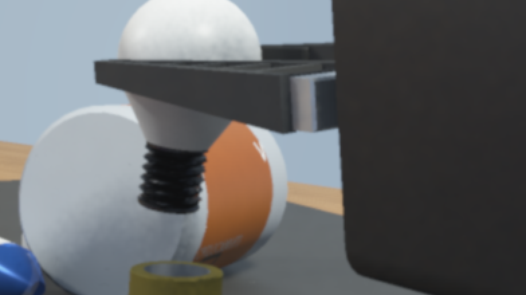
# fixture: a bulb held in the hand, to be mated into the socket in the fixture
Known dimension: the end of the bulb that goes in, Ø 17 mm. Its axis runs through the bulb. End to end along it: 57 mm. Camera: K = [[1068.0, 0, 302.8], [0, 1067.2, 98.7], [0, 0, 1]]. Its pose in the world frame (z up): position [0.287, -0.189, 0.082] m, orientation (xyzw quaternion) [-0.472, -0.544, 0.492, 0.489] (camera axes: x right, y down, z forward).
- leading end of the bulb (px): (168, 205)
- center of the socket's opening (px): (177, 269)
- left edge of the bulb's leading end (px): (139, 202)
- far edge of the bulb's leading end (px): (169, 198)
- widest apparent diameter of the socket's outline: 66 px
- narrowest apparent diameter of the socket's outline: 13 px
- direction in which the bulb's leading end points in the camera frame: [-0.16, 0.98, 0.14]
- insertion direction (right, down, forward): [-0.07, 1.00, 0.04]
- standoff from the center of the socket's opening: 16.8 mm
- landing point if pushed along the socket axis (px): (164, 269)
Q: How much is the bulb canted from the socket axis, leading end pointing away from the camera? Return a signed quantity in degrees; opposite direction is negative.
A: 6
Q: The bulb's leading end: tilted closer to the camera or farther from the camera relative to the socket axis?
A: farther
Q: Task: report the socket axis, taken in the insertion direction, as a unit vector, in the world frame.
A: [0.00, 0.00, -1.00]
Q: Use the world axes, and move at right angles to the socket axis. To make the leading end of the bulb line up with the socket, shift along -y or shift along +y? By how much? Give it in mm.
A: +y, 3.2 mm
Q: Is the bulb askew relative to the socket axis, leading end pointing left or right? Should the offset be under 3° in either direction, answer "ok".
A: left
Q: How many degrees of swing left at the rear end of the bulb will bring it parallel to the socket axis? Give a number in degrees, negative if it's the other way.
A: 5
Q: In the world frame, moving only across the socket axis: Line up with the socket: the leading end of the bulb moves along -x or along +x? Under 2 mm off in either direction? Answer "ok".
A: ok
